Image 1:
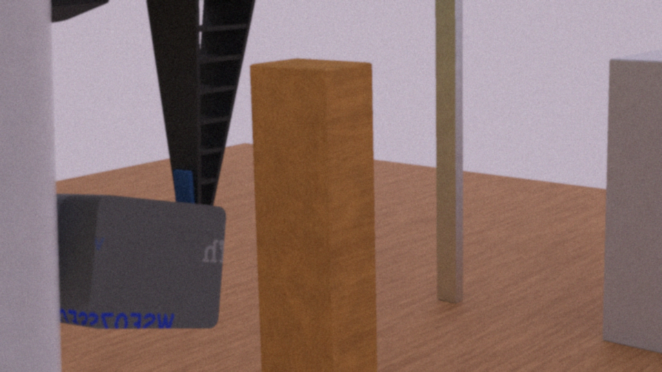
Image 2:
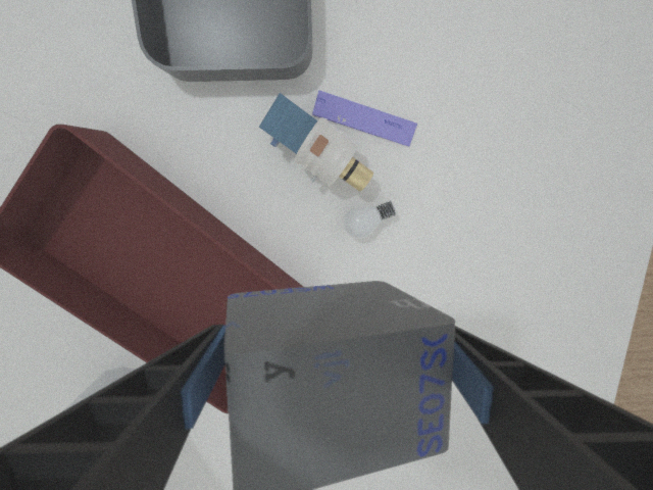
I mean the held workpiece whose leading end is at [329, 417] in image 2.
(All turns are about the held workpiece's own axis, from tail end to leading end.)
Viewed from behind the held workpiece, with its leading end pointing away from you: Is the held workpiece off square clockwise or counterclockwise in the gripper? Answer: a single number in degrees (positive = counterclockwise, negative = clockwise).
15
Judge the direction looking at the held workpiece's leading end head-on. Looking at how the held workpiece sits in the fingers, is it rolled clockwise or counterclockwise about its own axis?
clockwise
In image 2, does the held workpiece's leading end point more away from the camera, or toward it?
away
